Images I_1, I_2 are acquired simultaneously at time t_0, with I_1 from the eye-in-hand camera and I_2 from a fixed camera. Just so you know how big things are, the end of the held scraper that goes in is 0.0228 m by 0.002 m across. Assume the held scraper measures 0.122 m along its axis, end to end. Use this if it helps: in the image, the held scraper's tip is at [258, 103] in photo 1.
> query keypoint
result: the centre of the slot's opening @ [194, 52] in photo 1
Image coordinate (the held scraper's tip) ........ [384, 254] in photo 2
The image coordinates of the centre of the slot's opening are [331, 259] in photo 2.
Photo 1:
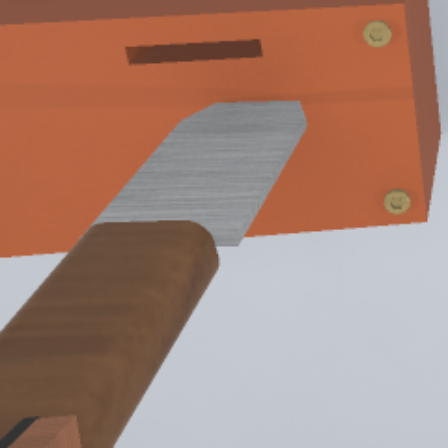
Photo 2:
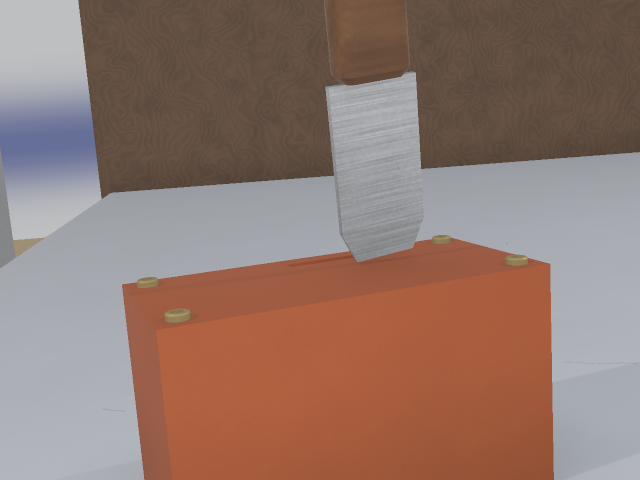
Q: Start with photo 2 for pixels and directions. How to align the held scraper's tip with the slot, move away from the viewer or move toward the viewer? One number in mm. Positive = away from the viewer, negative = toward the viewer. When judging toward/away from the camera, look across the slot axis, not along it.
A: 5.5

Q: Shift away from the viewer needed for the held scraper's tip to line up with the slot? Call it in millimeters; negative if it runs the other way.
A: 5.5

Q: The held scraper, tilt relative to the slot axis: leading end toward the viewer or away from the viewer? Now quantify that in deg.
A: away, 11°

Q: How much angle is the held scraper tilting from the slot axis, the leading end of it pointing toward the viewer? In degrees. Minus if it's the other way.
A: -11

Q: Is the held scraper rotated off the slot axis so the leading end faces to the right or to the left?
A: right

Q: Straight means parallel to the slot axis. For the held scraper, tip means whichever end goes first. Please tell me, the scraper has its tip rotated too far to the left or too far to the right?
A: Too far to the right.
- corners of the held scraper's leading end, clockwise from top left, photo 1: [216, 102], [299, 100], [300, 104], [217, 107]
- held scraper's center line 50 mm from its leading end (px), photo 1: [143, 265]
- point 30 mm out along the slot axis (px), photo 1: [133, 98]
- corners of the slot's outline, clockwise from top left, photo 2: [286, 264], [370, 252], [376, 254], [290, 267]
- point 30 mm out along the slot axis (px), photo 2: [324, 145]
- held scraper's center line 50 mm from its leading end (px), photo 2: [369, 57]
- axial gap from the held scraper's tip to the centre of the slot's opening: 1.6 mm
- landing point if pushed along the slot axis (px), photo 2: [385, 260]
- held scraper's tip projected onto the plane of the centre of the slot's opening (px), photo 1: [260, 101]

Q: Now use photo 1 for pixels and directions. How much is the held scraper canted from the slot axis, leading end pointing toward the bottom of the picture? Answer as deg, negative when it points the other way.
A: -10

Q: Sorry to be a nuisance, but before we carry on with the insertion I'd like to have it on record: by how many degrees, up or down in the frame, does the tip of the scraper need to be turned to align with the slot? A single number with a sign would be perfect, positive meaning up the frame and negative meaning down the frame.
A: -10°
